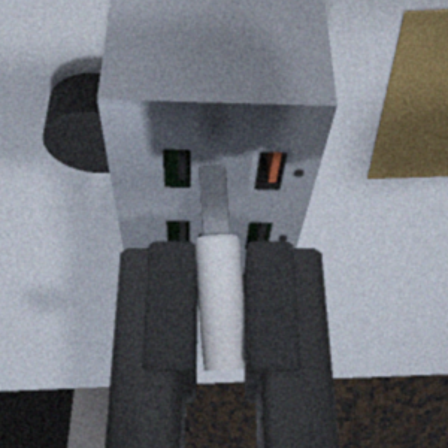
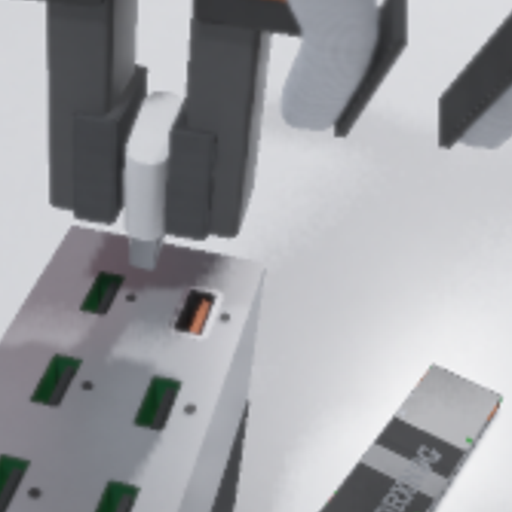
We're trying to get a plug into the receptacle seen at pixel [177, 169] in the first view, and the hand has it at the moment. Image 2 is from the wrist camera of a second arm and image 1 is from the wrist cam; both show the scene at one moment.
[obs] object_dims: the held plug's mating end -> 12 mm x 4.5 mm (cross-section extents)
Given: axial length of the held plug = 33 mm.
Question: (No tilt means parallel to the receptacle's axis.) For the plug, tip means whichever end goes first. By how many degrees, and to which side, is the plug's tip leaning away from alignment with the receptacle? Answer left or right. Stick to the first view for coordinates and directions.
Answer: 5 degrees, left
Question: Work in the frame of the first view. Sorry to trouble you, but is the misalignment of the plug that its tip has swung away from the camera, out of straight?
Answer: No
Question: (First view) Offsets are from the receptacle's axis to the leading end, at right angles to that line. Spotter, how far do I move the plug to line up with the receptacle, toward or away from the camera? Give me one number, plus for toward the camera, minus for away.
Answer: -8.6 mm
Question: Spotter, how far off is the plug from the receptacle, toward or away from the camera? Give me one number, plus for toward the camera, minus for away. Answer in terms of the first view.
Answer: +8.6 mm
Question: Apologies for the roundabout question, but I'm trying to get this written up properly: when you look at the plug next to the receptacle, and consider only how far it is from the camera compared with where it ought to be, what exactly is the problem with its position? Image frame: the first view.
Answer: It's too close to the camera
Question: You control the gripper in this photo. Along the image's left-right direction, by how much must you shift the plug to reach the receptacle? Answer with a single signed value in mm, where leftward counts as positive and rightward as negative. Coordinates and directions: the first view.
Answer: +6.3 mm
